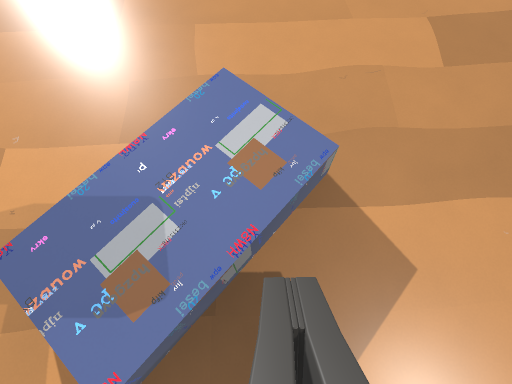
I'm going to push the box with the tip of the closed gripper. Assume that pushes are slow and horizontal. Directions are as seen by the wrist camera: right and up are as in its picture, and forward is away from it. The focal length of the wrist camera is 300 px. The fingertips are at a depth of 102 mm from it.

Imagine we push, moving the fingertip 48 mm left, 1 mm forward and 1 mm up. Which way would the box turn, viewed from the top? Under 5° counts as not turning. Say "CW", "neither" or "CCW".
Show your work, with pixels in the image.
The push goes from (289, 304) to (148, 300).
In the image, it goes mostly left.
The center of mass is at (183, 209).
The push's line passes below the center of mass.
Pushing left, below the center of mass, turns it clockwise.
Answer: CW
